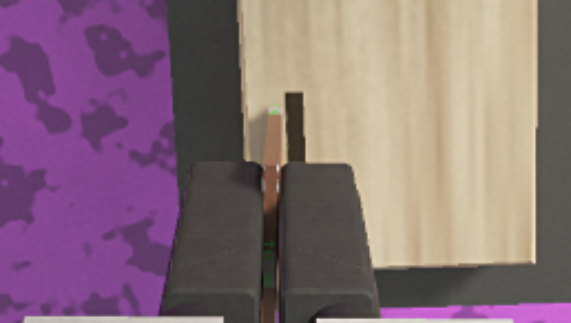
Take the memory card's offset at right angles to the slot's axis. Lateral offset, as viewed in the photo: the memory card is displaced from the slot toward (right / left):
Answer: Left

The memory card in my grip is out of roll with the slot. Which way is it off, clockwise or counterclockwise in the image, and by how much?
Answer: Clockwise, by 3°.

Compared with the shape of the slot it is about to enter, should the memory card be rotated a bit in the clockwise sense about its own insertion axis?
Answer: No

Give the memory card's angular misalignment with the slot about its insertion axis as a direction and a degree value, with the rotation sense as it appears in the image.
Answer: clockwise 3 deg

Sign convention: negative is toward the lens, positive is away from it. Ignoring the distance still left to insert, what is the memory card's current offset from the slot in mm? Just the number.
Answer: 2
